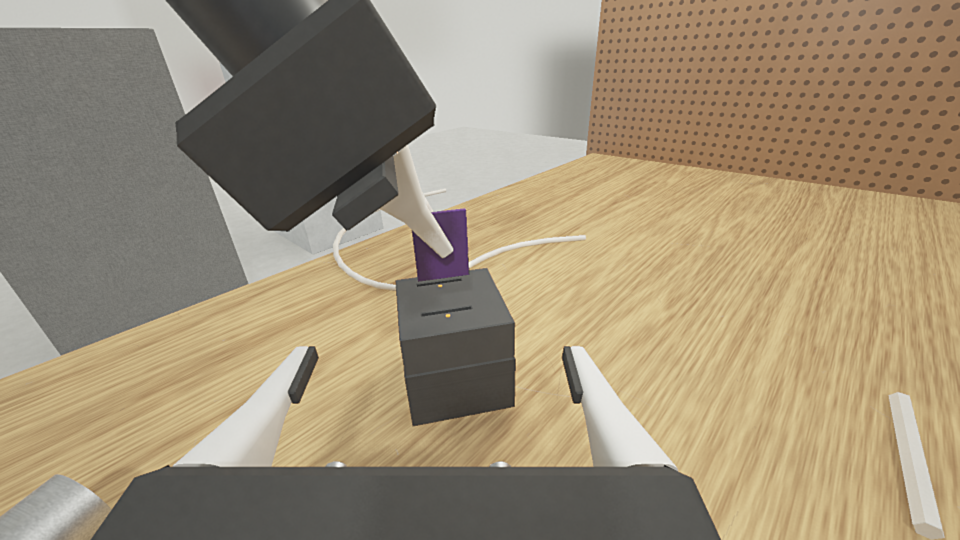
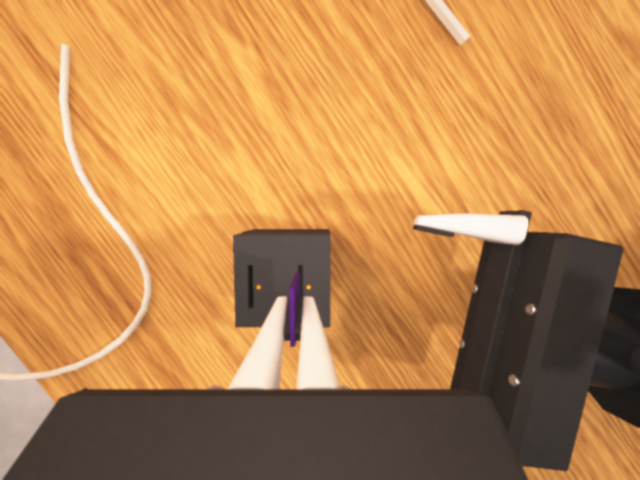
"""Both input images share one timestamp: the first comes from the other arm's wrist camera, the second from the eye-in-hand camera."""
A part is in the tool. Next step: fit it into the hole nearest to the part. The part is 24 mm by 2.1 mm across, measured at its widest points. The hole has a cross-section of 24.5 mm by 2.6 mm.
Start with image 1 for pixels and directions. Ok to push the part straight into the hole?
Yes. It's lined up and straight, so guide it straight in.
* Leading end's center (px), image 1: x=443, y=277
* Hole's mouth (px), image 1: x=446, y=310
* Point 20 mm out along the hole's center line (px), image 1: x=443, y=275
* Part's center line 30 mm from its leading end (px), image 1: x=438, y=216
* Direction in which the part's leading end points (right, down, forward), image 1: [0.04, 0.87, 0.49]
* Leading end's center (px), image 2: x=298, y=296
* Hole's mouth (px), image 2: x=300, y=287
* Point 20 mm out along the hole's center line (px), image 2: x=298, y=296
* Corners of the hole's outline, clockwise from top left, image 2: x=298, y=265, x=302, y=265, x=303, y=308, x=298, y=308
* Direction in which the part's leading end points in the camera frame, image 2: [0.00, -0.09, 1.00]
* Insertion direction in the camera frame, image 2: [0.00, -0.09, 1.00]
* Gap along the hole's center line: 18.7 mm
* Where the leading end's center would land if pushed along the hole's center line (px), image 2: x=300, y=287
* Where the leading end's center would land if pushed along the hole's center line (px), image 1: x=446, y=310
